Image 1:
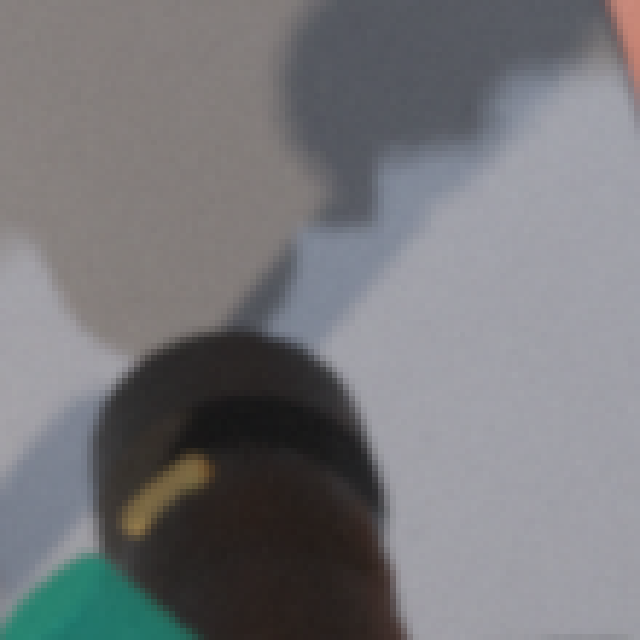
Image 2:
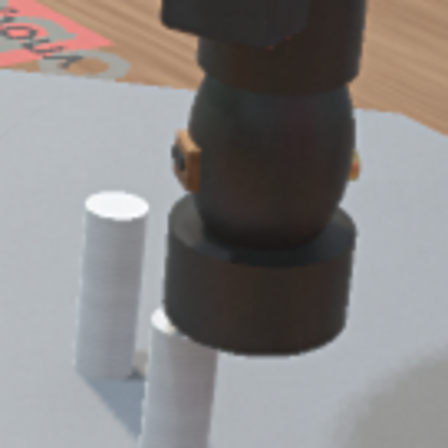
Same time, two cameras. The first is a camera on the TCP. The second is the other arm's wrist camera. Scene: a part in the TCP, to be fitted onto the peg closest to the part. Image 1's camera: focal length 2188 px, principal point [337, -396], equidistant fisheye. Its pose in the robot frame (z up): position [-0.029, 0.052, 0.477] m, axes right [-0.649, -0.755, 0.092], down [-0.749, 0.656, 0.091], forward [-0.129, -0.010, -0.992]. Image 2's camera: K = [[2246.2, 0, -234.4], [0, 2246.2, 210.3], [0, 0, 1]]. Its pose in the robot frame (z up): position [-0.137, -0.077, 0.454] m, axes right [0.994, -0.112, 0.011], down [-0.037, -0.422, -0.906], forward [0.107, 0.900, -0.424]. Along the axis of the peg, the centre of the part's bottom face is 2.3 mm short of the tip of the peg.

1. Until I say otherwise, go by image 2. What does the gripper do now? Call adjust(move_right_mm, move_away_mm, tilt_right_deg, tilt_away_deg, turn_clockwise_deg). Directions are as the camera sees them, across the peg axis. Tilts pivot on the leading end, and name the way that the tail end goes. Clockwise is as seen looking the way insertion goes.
adjust(-5.5, 1.4, 1, 3, 0)
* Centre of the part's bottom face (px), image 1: [227, 450]
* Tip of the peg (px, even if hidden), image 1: [238, 516]
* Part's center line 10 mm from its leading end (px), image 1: [245, 535]
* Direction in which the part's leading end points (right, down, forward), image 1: [-0.14, -0.09, 0.99]
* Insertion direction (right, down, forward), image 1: [-0.09, -0.09, 0.99]
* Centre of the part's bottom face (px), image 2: [253, 313]
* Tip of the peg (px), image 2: [186, 321]
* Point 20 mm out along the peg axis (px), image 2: [208, 108]
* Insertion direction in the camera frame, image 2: [-0.01, 0.91, 0.42]
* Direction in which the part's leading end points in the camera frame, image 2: [0.02, 0.89, 0.46]
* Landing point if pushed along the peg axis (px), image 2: [250, 336]
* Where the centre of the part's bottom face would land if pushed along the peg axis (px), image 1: [225, 432]
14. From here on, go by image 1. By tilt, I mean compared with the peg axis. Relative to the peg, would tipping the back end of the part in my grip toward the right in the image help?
No
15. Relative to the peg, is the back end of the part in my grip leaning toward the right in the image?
Yes
